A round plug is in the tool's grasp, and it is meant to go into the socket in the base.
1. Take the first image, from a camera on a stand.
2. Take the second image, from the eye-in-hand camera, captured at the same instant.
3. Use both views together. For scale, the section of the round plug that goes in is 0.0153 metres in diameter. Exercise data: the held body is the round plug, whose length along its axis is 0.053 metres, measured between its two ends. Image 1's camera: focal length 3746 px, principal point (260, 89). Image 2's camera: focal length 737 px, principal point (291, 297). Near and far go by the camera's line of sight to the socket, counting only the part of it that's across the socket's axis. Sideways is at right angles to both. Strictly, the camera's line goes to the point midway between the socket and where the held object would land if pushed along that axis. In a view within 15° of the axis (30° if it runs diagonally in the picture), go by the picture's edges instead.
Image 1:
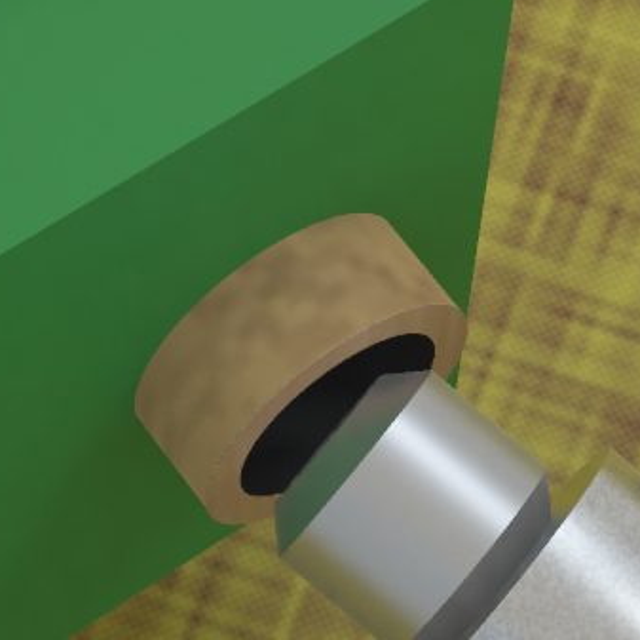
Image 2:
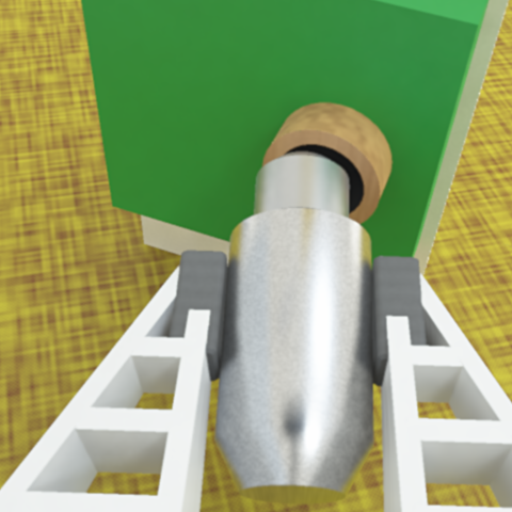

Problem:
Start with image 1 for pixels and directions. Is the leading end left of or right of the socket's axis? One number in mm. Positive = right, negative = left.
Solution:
-1.5
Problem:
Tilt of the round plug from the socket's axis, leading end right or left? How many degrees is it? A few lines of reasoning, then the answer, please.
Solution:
Leading end at (327, 440)
10 mm back along its center line: (448, 542)
If it were straight, that would be at (420, 560)
The difference has a component of 33.3 px right
At about 15.96 px/mm, that's 33.3 / 15.96 = 2.1 mm
Its back end leans asin(2.1 / 10) = 12° that way, so its leading end points left
Answer: 12° left
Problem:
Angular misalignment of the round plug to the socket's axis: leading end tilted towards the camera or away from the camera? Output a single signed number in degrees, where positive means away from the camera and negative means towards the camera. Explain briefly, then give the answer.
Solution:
If it were straight, the round plug would be seen about 70° from end-on
It's seen about 91° from end-on
Its back end leans 91 - 70 = 21° away from the camera, so its leading end points towards the camera
Answer: -21
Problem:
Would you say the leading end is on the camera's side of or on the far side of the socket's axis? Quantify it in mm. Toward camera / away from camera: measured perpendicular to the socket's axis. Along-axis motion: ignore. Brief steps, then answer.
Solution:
Image 1: leading end at (327, 440), socket at (338, 415)
Image 2: leading end at (302, 171), socket at (320, 182)
Let g be the gap along the axis, d the offset away from image 1's camera, and s the offset to the right in image 1
s ≈ -1.5 mm
In image 1 it looks 0.8 mm out along the axis: 0.94 g + 0.34 d = 0.8
In image 2 it looks -3.4 mm across the axis (right is positive): 0.54 d + 0.84 s = -3.4
Solving: g = 2.3 mm, d = -4.0 mm
Answer: 4.0 mm to the camera's side
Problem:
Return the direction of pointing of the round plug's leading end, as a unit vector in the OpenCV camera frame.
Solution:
[-0.77, -0.64, 0.05]
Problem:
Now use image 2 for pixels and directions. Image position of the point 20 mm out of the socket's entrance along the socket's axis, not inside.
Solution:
(280, 261)
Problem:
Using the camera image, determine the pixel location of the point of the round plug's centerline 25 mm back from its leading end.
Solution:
(298, 309)
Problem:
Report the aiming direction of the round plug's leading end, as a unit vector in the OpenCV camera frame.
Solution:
[0.03, -0.91, 0.42]
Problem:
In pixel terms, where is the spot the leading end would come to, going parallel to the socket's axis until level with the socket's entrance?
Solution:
(307, 163)
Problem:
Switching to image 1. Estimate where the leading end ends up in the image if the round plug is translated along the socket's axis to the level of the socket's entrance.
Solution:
(306, 413)
